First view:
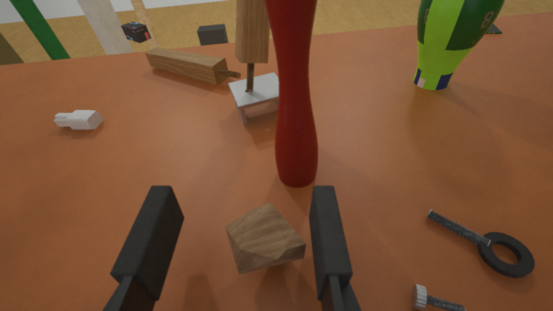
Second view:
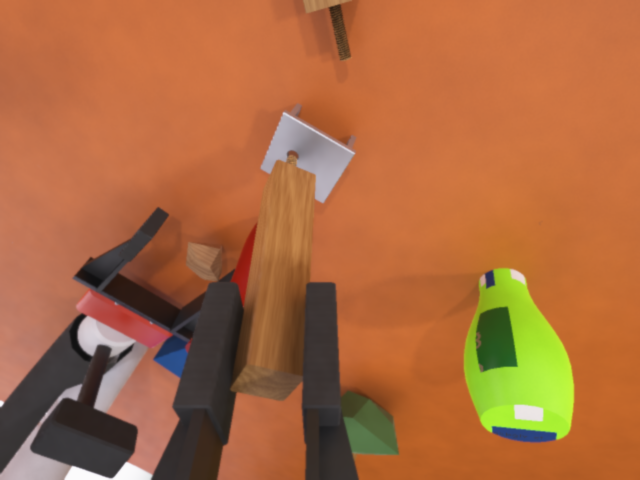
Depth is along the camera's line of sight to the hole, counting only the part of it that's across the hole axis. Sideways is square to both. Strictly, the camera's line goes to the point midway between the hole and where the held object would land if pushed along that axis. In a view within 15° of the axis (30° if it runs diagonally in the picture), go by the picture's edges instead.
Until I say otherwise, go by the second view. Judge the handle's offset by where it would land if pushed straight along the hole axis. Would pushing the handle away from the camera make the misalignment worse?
Yes
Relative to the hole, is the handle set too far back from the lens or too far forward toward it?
Too far back from the lens, 1.1 mm.
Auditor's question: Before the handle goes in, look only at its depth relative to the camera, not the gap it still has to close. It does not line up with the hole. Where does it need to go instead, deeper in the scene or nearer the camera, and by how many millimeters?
Nearer the camera, 1.1 mm
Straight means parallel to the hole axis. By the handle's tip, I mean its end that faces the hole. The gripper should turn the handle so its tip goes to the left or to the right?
So the tip goes to the right.
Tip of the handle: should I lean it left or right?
Right.
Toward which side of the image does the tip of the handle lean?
Left
